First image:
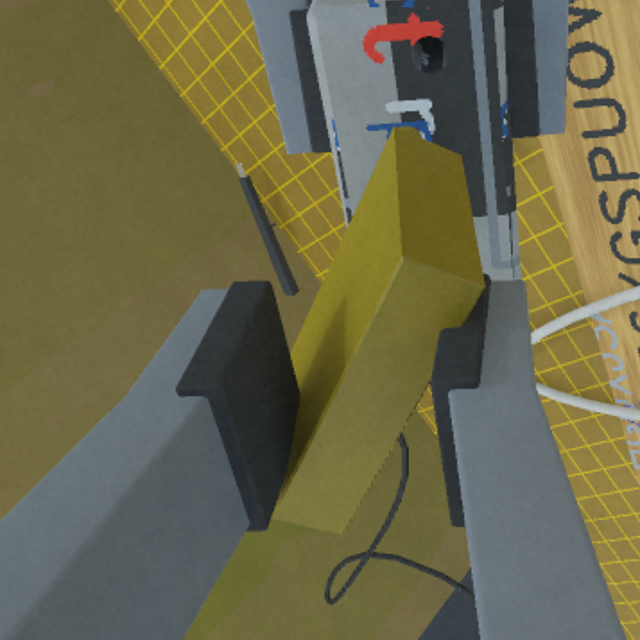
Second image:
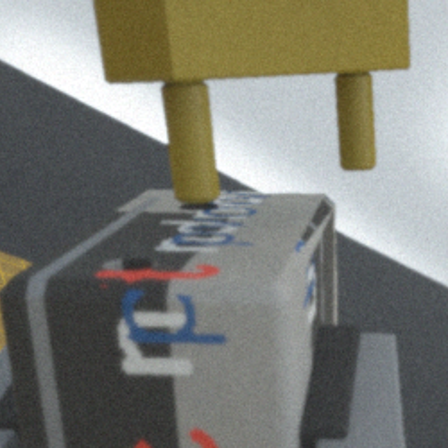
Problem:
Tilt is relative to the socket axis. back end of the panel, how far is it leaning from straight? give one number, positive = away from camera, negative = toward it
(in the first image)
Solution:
+2°

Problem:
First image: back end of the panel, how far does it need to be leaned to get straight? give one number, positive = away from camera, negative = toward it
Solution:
-2°

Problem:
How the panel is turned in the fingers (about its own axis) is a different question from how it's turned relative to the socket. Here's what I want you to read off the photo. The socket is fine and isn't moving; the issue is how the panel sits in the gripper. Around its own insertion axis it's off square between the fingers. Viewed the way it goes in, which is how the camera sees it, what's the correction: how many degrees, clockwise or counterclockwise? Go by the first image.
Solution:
31 degrees counterclockwise

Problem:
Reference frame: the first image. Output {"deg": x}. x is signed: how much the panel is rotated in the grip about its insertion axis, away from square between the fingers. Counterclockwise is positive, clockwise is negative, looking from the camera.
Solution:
{"deg": -31}

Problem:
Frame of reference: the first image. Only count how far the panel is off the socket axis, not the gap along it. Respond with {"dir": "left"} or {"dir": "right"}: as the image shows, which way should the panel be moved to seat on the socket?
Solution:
{"dir": "right"}

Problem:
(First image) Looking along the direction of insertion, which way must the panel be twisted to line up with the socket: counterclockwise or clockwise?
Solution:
counterclockwise

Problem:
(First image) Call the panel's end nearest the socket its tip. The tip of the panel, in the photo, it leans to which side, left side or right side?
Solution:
left

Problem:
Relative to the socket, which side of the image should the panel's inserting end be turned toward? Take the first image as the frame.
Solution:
Right

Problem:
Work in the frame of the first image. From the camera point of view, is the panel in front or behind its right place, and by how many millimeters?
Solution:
Behind, 12.8 mm

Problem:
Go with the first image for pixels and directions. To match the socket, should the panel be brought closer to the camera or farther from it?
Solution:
Closer

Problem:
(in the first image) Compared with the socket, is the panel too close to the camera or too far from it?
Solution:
Too far
